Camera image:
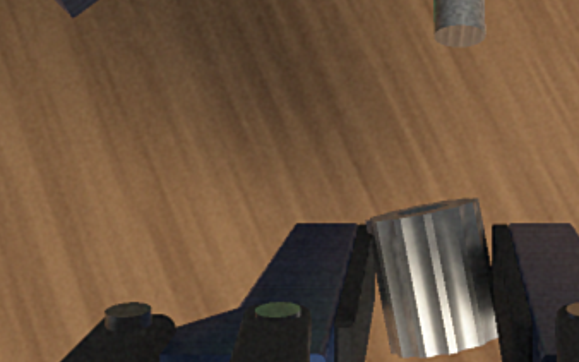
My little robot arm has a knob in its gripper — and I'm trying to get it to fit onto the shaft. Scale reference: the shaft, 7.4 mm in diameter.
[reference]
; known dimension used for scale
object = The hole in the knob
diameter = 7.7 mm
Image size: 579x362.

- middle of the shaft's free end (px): [459, 36]

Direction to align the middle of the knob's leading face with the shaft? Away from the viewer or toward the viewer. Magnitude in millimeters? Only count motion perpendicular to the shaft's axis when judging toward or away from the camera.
5 mm toward

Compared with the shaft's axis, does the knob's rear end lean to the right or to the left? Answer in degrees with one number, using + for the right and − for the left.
10

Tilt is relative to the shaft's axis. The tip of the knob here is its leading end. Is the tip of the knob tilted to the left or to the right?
The tip is tilted to the left.
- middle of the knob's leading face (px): [421, 209]
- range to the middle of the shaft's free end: 15.8 cm
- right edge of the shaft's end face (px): [485, 36]

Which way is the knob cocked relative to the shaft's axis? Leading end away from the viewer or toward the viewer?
toward

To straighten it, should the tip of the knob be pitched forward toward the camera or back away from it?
The tip should be pitched back away from the camera.
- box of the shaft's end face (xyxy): [434, 25, 485, 47]
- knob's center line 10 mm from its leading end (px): [435, 280]
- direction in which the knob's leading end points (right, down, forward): [-0.19, -0.98, -0.01]
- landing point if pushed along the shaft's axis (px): [421, 51]
